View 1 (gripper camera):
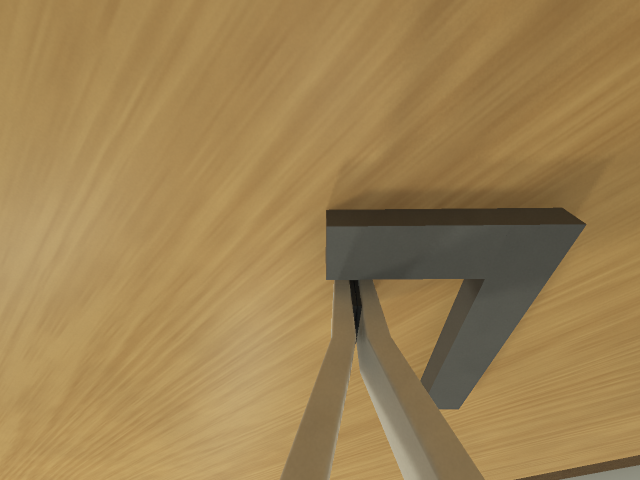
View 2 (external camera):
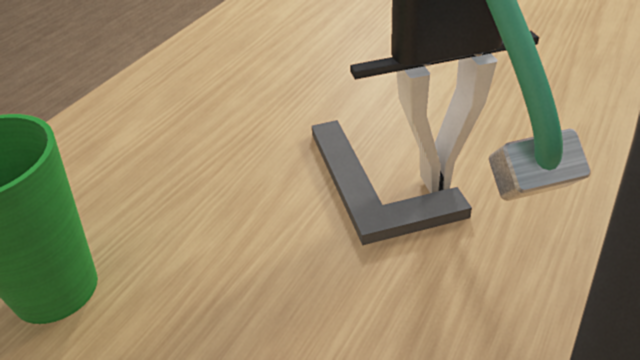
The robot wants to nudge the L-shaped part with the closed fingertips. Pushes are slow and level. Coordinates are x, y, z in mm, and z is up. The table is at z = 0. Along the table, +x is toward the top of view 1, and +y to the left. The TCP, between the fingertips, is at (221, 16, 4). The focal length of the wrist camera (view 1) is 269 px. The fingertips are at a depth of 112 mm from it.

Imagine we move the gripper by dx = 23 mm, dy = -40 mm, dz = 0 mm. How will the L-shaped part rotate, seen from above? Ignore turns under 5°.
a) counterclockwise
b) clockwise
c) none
b

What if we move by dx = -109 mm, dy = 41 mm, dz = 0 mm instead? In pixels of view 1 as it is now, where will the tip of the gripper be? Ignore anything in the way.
(276, 409)

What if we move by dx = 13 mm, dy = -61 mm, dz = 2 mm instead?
(512, 276)

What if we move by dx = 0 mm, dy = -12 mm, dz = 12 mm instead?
(385, 320)

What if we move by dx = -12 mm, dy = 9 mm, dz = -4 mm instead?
(327, 307)
